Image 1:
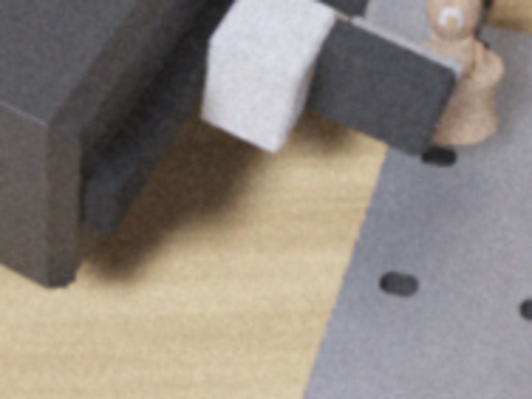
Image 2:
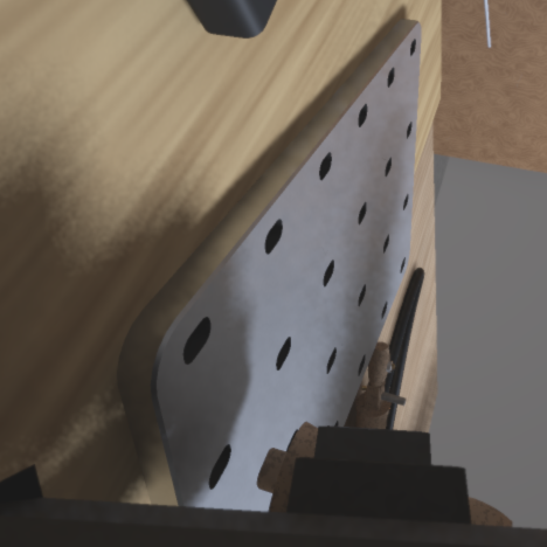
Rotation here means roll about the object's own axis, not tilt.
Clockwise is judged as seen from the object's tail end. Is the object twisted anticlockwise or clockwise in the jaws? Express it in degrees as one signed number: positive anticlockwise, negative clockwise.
13.6
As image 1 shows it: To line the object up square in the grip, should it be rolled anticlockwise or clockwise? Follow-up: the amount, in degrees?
13.6 deg clockwise
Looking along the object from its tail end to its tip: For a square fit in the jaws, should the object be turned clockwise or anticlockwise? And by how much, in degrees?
13.6 deg clockwise
